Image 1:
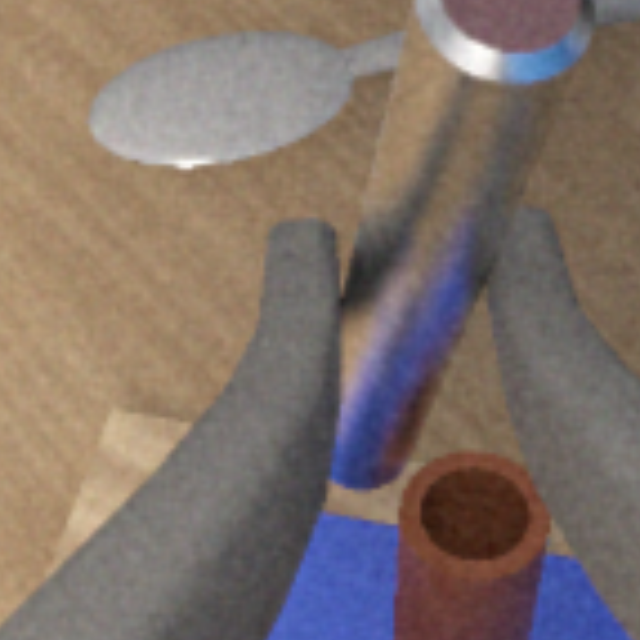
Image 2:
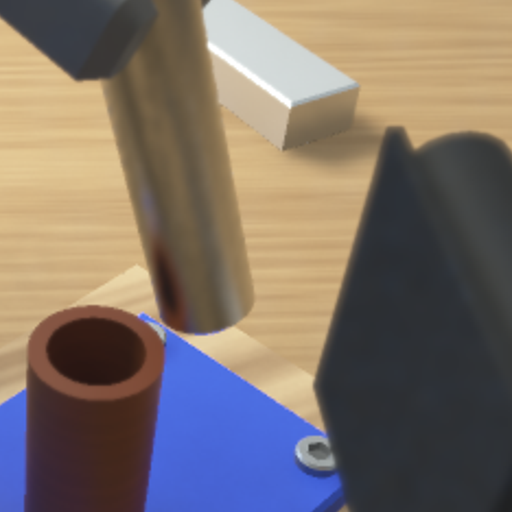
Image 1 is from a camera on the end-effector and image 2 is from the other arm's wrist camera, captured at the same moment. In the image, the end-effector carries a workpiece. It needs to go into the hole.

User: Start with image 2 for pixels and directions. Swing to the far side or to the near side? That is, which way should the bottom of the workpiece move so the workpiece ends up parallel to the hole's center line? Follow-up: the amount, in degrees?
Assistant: 1° to the far side

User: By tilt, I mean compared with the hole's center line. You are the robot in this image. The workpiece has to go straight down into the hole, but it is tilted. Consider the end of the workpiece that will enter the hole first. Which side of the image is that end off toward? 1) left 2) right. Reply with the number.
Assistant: 2

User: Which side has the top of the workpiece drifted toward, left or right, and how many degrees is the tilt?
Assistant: Left, 16°

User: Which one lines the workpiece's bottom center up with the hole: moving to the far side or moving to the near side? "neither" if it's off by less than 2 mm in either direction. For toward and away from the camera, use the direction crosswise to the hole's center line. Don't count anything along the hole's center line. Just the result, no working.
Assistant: near side

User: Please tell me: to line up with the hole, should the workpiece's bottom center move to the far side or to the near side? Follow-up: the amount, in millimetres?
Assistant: 6.9 mm to the near side

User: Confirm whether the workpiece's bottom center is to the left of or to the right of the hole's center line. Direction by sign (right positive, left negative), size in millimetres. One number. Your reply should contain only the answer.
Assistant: 11.3

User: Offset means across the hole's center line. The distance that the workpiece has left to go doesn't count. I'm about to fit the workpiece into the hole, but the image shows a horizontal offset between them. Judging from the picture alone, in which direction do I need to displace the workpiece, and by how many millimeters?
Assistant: Left, 11.3 mm.

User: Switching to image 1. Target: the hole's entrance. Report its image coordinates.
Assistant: (475, 513)

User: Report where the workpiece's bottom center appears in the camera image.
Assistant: (359, 443)

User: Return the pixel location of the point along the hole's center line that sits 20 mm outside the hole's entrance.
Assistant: (489, 389)

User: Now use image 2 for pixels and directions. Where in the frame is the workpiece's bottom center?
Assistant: (207, 310)

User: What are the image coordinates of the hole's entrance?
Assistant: (96, 350)

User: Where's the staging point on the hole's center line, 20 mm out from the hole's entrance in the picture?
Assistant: (107, 197)

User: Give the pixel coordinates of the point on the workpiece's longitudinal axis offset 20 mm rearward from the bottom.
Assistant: (173, 155)

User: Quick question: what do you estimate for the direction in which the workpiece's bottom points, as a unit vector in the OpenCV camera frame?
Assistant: [0.28, 0.76, 0.59]

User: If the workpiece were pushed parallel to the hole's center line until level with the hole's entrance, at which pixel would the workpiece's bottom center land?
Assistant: (206, 320)

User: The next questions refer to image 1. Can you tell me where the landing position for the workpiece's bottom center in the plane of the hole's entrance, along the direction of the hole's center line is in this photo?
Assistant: (359, 451)
